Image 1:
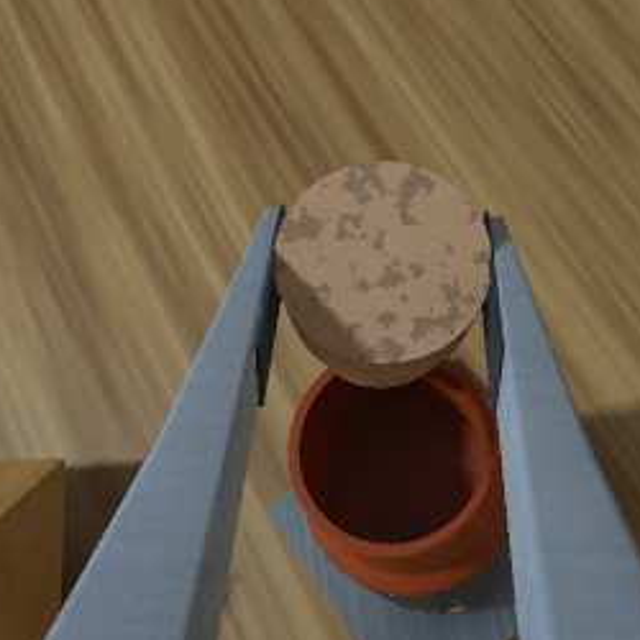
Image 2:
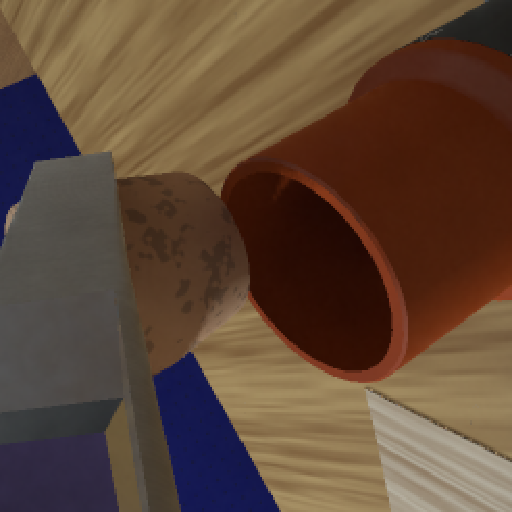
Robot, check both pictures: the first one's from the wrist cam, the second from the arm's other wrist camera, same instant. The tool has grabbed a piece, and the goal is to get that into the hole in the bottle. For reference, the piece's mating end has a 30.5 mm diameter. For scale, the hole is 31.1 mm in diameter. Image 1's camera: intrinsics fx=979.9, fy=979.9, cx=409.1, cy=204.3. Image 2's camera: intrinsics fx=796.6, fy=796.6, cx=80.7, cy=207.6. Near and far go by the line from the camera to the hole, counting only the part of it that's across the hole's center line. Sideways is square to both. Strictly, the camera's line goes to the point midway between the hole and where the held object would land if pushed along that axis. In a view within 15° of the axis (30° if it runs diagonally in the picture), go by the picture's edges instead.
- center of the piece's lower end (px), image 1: [381, 316]
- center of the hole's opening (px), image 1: [391, 445]
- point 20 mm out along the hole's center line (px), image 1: [376, 417]
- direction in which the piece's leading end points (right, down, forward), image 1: [-0.04, 0.43, 0.90]
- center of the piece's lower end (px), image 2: [197, 245]
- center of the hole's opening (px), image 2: [300, 273]
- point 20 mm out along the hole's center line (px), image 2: [189, 344]
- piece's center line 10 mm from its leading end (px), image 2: [146, 266]
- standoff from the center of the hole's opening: 1.8 mm
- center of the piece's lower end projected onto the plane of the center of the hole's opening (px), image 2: [206, 240]
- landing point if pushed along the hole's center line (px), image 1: [382, 320]
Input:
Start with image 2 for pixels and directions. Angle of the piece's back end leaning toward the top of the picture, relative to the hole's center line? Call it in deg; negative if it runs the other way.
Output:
6
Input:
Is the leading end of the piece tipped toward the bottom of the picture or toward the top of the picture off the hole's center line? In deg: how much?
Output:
6° down
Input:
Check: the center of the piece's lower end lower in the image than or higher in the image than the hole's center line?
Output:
higher
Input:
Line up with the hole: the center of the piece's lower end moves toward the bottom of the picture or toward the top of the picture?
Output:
down
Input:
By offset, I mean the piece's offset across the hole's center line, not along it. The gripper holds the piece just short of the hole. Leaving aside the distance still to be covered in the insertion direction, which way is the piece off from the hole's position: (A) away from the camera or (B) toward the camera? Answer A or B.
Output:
A
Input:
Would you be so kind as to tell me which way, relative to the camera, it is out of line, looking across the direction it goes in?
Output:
Away from the camera
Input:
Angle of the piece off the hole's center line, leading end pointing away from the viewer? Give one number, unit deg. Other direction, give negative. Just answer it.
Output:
4
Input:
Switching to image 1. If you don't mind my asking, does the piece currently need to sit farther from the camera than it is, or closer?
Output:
closer
